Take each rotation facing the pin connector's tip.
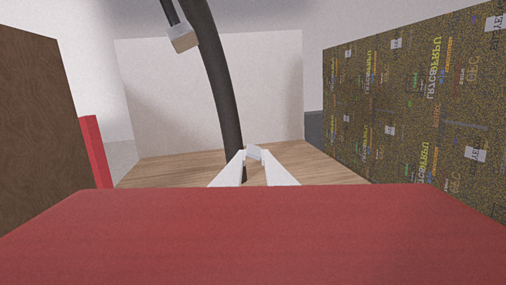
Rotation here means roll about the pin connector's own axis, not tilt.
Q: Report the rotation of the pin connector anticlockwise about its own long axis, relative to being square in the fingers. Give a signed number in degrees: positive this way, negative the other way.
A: +21.7
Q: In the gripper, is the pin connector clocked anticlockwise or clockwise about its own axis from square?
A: Anticlockwise
